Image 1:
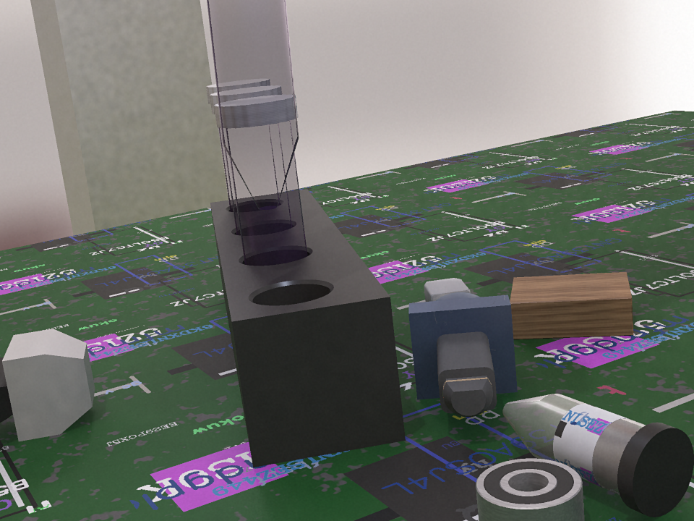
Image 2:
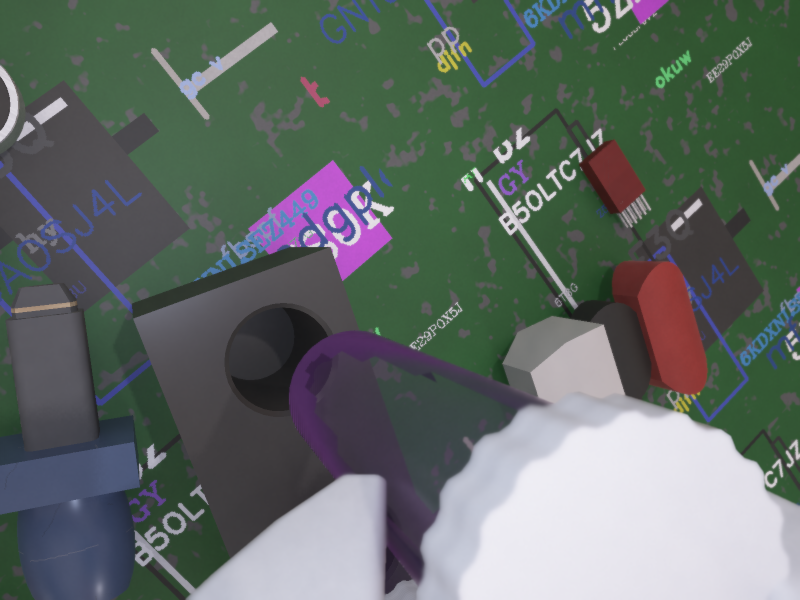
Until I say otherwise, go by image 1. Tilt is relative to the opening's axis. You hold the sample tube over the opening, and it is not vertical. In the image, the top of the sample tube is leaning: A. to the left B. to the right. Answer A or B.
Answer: B

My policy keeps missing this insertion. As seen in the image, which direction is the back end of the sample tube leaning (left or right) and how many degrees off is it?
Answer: Right, 2 degrees

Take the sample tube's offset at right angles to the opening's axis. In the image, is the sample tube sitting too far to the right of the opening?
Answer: No

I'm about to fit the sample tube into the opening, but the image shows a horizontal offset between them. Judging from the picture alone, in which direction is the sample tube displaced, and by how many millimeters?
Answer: Left, 3.9 mm.
